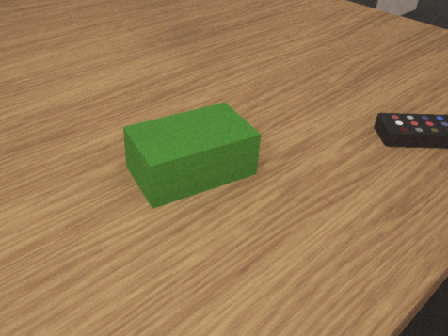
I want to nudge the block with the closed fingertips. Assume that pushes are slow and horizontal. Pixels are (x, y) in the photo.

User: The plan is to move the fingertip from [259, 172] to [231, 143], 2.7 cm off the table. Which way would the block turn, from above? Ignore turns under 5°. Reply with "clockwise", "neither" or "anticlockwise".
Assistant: anticlockwise
